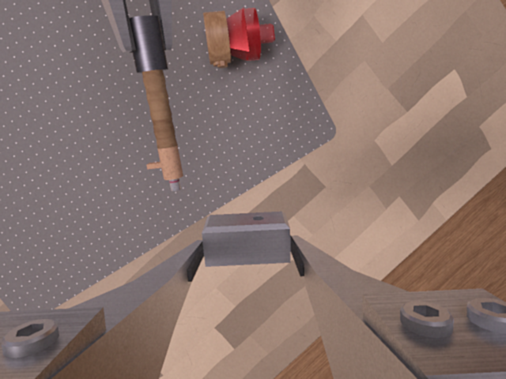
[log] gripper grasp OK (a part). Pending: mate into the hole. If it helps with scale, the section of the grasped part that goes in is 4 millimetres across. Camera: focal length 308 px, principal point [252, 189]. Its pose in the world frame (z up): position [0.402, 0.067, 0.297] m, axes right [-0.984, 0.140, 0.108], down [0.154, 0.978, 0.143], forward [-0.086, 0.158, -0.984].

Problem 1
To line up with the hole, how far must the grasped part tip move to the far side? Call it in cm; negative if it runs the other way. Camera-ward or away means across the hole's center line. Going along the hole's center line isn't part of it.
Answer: -1.00
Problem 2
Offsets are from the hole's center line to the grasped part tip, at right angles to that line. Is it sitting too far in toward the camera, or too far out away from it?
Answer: Too far out away from it
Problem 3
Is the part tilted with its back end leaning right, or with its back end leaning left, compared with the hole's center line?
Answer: left
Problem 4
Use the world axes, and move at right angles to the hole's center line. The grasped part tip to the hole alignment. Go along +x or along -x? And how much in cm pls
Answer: -x, 3.16 cm
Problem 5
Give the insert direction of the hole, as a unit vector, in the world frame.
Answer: [0.08, 0.99, -0.14]
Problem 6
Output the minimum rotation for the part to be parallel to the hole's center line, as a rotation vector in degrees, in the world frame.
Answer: [0, -1, -4]
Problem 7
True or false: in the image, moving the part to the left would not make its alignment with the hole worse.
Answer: False
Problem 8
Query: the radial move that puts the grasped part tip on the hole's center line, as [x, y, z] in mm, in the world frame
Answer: [-31.6, 3.7, 9.2]
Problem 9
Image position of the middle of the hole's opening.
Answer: [258, 218]
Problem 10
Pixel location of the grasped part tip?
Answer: [176, 189]
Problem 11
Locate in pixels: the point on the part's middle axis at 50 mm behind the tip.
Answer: [149, 56]
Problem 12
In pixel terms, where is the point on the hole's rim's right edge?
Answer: [263, 217]
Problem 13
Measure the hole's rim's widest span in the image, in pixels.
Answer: 11 px
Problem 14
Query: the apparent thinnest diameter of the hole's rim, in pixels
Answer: 4 px
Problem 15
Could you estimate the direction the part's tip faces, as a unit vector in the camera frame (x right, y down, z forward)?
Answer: [0.11, 0.95, 0.31]
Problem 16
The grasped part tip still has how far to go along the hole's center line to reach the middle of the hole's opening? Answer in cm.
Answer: 1.18 cm
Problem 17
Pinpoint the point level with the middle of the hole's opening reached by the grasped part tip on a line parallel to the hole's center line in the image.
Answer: [179, 216]
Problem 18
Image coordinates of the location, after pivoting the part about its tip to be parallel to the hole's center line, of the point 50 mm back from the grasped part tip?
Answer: [159, 56]
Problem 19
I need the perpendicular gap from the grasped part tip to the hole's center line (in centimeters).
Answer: 3.31 cm
